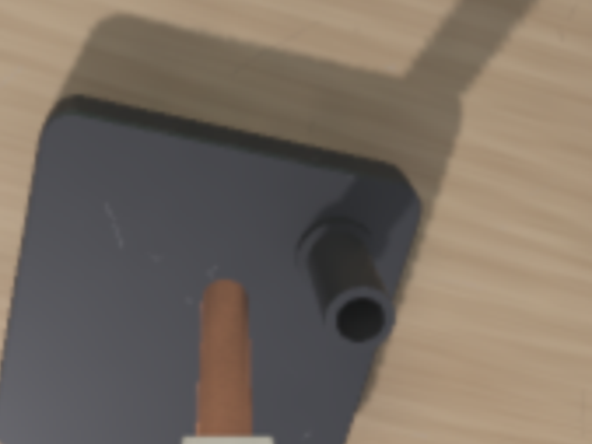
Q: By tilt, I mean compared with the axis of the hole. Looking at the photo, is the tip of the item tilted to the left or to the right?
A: To the right.
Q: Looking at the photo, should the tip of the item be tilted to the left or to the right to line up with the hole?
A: To the left.
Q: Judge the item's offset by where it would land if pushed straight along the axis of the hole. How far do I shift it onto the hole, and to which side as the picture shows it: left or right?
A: 23 mm to the right
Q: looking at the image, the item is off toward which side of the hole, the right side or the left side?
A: the left side
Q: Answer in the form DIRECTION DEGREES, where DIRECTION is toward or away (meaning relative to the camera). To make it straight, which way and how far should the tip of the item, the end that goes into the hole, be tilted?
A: away 5.0
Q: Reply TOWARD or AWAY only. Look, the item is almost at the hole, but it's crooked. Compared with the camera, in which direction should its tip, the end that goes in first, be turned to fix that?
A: AWAY
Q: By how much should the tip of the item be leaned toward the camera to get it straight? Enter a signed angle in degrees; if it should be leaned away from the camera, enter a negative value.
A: -5.0°
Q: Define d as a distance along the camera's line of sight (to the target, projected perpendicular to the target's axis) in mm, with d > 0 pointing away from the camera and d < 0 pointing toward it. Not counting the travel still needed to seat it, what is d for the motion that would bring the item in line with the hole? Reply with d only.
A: 11
